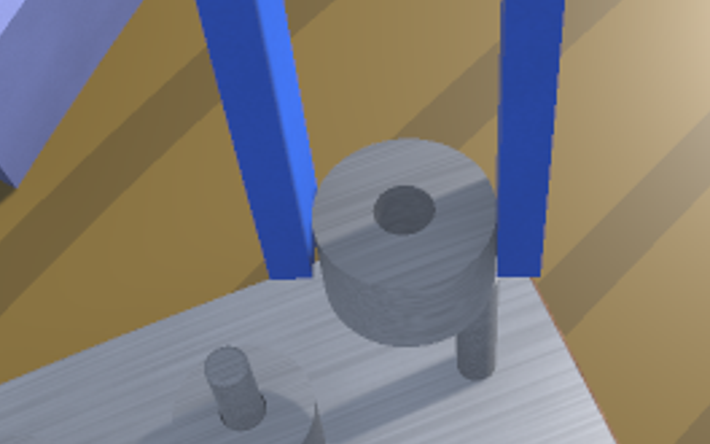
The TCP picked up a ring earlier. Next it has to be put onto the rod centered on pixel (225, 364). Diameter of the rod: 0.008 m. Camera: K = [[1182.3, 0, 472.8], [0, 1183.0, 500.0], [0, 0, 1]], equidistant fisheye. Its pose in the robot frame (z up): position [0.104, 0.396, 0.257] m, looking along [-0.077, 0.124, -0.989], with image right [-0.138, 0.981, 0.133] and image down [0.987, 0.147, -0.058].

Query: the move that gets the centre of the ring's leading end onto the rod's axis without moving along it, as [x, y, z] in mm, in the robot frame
[9.9, -31.8, -2.6]
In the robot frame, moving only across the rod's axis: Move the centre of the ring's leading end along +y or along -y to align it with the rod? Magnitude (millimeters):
31.8 mm -y
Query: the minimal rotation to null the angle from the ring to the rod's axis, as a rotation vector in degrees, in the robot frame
[0, 0, 0]
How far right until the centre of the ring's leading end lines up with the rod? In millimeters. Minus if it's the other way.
-33.3
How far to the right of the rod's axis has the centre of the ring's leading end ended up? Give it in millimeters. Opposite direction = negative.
+33.3
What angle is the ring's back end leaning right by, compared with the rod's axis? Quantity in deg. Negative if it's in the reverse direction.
0
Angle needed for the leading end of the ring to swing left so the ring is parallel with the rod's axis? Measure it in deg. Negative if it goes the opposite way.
0
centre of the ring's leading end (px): [409, 274]
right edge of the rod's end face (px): [242, 359]
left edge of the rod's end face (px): [207, 368]
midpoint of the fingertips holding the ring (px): [405, 237]
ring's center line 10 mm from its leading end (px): [406, 238]
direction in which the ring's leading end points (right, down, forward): [0.00, 0.37, 0.93]
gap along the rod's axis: 19.2 mm
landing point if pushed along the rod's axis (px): [414, 333]
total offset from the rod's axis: 33.4 mm
